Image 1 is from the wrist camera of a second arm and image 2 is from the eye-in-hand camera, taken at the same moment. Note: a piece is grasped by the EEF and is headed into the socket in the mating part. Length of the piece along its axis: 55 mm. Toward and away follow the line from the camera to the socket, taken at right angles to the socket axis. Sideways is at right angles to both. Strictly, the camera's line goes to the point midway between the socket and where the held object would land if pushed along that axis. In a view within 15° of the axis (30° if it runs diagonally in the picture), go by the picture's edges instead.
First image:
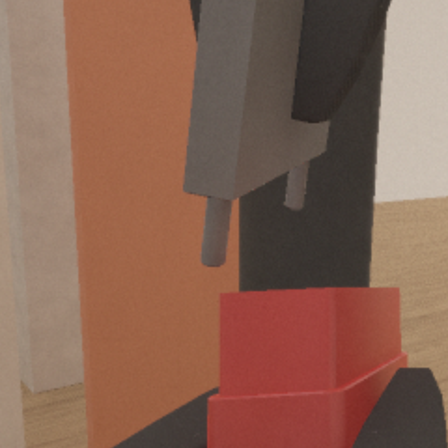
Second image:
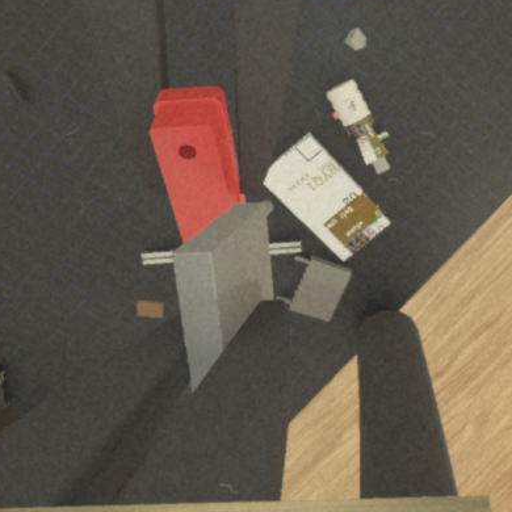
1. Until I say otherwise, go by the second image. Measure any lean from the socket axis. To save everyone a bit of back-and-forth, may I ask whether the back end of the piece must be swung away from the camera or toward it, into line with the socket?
Away

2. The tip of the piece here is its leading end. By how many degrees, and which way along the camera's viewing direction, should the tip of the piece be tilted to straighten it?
17.6° toward the camera

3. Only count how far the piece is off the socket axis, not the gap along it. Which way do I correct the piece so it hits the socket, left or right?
left

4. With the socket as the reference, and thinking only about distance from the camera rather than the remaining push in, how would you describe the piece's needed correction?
Closer to the camera

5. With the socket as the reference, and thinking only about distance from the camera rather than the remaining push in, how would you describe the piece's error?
Further from the camera than the target

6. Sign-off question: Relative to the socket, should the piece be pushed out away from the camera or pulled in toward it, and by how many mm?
In toward the camera, 13 mm

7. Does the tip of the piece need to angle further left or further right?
Further left

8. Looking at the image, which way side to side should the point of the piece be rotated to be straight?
Left

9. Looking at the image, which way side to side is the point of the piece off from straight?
Right
